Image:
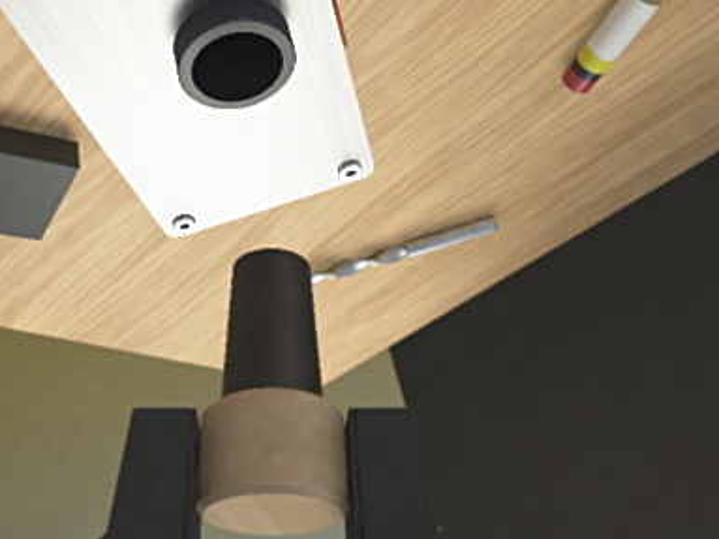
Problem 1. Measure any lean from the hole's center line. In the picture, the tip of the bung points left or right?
right
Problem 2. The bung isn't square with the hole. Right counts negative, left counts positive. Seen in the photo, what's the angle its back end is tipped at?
10°
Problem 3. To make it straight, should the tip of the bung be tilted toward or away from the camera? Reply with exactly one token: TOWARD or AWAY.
TOWARD
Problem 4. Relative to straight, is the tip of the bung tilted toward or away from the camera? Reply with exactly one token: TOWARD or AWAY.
AWAY
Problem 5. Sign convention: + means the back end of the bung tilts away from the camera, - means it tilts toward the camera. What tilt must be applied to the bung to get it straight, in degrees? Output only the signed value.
+3
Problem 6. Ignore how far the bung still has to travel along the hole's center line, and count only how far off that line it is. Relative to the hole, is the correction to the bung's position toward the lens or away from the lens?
Toward the lens
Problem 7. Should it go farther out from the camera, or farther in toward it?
Farther in toward the camera, 17.1 mm.
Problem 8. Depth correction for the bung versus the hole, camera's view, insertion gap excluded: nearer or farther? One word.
nearer
